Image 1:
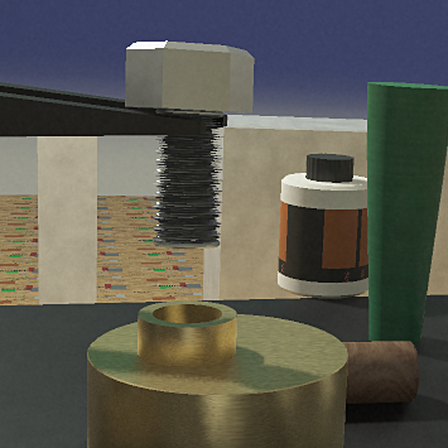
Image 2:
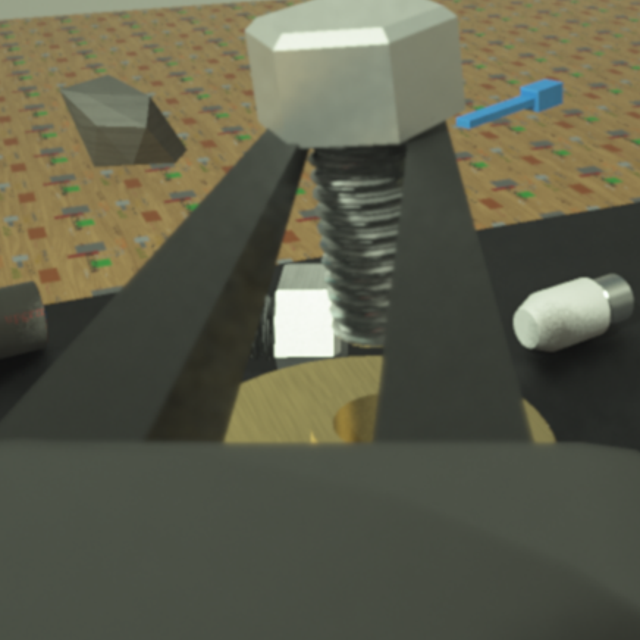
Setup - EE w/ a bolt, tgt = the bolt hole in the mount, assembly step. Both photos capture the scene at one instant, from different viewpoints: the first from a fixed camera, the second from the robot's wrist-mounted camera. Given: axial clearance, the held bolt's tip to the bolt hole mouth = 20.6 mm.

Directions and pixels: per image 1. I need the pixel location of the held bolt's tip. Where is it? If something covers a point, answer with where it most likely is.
[186, 245]
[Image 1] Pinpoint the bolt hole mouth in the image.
[187, 313]
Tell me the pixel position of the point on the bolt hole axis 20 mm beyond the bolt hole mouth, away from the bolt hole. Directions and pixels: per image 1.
[189, 247]
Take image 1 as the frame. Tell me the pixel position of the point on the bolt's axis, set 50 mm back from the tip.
[190, 72]
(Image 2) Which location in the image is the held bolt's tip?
[385, 322]
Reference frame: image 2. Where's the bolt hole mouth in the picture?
[387, 420]
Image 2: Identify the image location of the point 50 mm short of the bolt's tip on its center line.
[353, 54]
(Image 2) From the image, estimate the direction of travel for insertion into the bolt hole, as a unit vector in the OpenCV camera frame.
[0.00, 0.96, 0.28]
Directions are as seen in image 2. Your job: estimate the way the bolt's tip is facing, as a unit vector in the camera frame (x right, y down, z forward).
[0.09, 0.95, 0.31]
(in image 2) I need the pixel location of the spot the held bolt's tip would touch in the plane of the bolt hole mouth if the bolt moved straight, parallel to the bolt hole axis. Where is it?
[386, 423]
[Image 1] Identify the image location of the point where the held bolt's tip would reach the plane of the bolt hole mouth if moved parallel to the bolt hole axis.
[185, 313]
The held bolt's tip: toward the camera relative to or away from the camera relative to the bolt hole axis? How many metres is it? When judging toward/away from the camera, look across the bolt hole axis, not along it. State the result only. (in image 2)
toward, 0.001 m
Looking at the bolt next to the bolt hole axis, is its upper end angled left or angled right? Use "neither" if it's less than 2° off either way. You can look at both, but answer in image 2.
left
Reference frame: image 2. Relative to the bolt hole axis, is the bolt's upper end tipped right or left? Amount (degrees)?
left, 5°
